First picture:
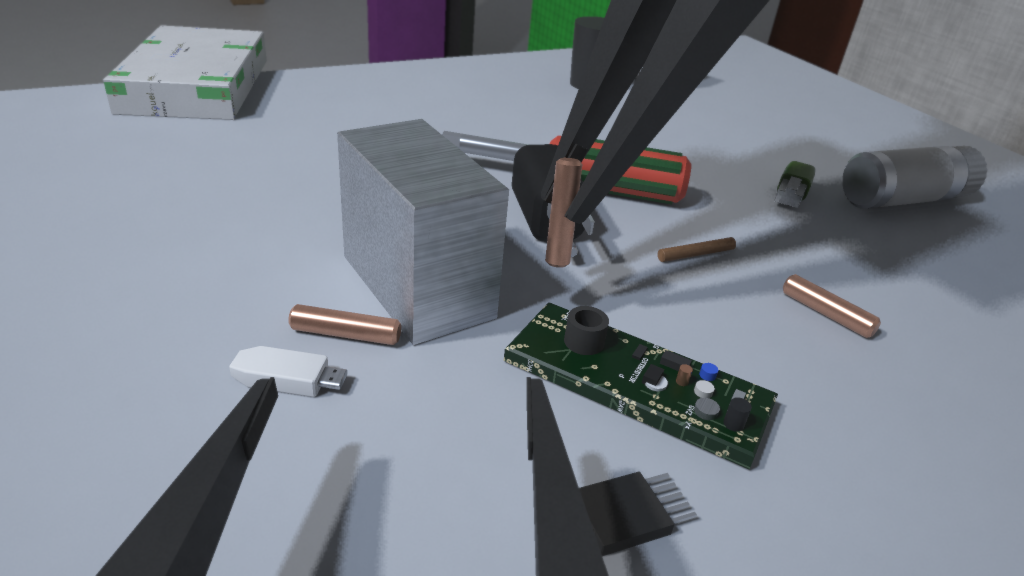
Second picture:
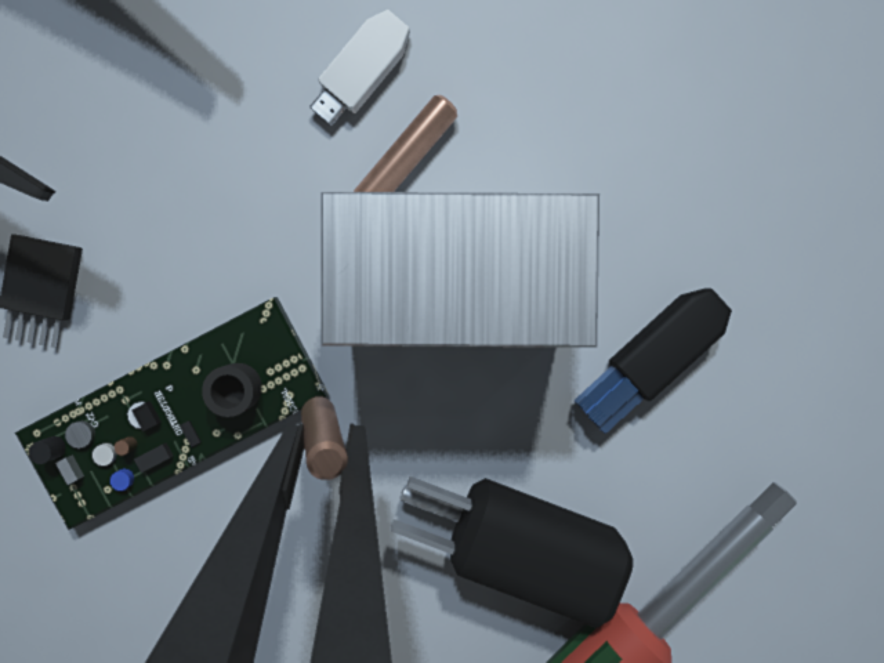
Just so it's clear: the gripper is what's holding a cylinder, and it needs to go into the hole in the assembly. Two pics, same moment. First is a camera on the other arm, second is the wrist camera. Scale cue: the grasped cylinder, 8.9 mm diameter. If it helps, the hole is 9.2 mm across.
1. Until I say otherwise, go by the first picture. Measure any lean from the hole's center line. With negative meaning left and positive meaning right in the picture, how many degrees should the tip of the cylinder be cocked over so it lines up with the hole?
-2.1°
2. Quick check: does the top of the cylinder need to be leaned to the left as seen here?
No.
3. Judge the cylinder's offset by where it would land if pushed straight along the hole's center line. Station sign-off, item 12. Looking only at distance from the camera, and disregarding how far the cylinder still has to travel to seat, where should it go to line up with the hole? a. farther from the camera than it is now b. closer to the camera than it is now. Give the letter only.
b
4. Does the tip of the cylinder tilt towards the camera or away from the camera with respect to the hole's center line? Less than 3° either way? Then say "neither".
Towards
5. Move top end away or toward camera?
toward
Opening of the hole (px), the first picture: [588, 318]
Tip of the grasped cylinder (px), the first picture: [557, 264]
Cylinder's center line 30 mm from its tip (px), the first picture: [567, 180]
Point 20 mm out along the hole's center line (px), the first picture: [598, 268]
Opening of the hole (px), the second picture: [227, 391]
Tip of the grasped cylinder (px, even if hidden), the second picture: [318, 411]
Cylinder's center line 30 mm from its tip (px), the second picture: [325, 451]
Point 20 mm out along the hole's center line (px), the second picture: [203, 402]
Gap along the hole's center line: 4.8 mm
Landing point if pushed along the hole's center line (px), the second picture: [321, 409]
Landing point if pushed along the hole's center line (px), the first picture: [555, 275]
